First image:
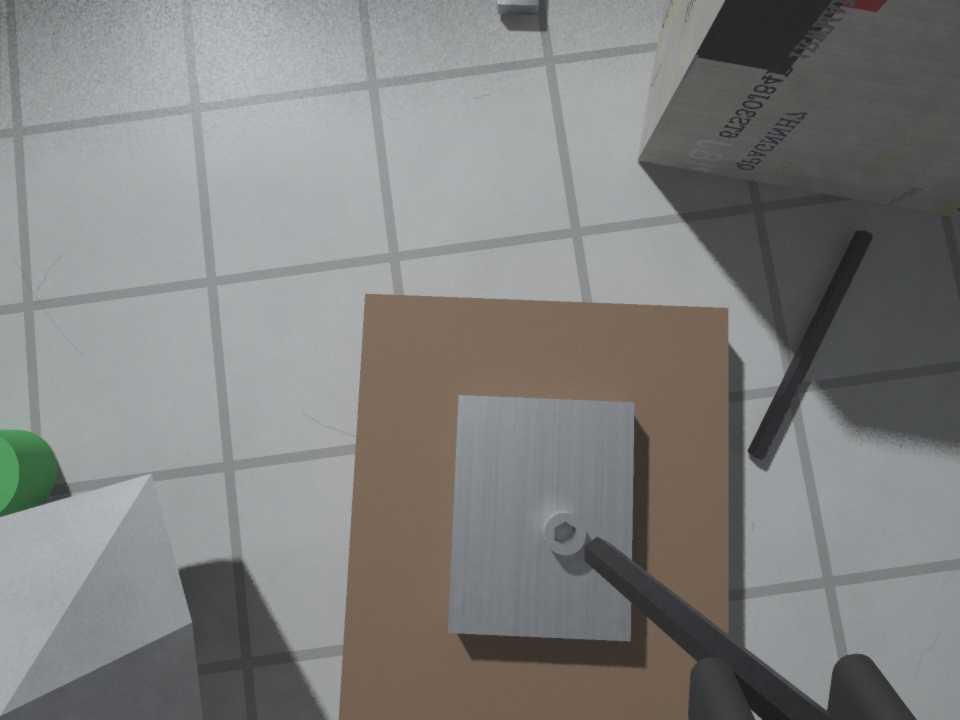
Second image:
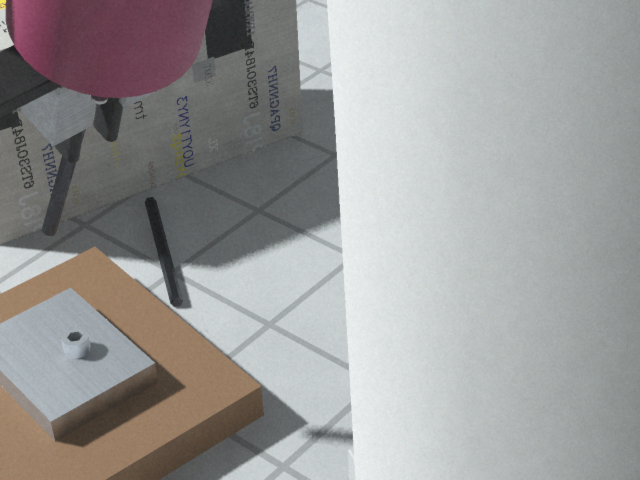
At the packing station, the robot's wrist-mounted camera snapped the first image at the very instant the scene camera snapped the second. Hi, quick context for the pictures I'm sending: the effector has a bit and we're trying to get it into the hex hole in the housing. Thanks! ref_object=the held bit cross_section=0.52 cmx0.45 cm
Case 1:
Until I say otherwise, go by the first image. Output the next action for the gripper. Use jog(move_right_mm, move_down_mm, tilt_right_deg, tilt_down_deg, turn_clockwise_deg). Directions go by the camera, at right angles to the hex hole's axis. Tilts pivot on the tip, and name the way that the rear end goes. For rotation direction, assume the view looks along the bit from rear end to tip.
jog(0.2, 3.7, -17, -12, 4)
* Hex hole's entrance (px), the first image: [565, 534]
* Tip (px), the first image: [596, 551]
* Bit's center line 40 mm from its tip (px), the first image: [761, 688]
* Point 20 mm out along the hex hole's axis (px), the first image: [576, 548]
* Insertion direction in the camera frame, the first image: [0.01, 0.11, 0.99]
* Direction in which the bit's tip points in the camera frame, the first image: [-0.29, -0.10, 0.95]
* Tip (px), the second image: [48, 232]
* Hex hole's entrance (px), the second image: [74, 336]
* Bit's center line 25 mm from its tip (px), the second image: [65, 173]
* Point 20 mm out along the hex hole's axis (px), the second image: [66, 294]
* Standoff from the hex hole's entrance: 45.6 mm
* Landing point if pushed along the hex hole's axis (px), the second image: [68, 331]
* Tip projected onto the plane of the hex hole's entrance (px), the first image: [564, 517]
